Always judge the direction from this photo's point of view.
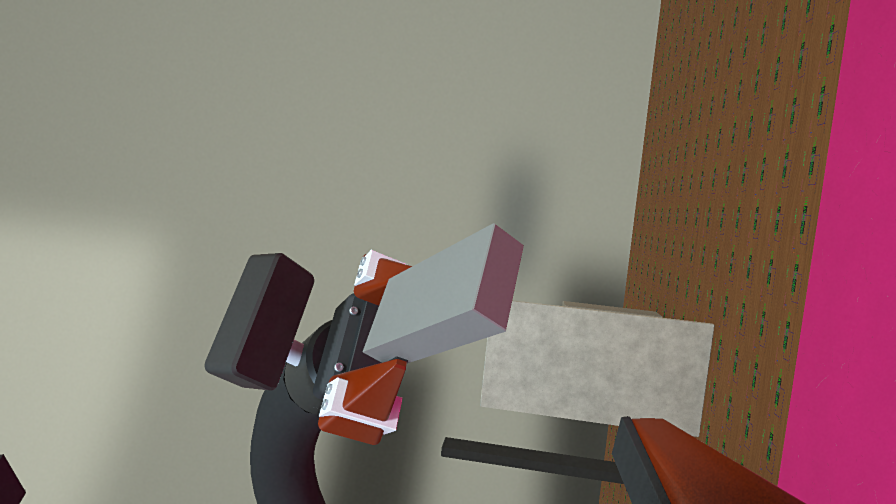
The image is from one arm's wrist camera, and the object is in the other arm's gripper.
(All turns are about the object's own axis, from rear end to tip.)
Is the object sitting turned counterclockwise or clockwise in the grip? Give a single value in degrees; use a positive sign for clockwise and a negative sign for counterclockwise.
6.5

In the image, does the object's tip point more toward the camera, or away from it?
toward

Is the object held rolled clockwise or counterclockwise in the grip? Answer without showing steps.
clockwise
